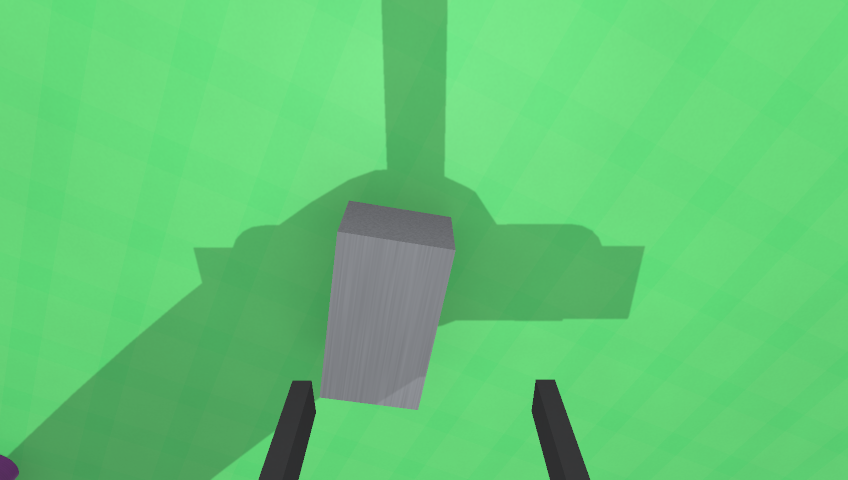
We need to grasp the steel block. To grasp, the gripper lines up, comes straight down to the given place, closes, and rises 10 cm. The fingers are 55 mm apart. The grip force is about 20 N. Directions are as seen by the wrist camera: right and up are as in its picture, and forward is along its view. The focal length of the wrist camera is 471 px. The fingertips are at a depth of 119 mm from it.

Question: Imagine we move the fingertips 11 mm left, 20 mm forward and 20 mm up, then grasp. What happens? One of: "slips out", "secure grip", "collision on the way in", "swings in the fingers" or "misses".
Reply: secure grip

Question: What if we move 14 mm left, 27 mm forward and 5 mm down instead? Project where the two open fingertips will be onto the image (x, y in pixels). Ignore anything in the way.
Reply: (288, 381) and (466, 380)

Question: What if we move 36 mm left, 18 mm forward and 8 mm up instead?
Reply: (204, 345) and (393, 344)
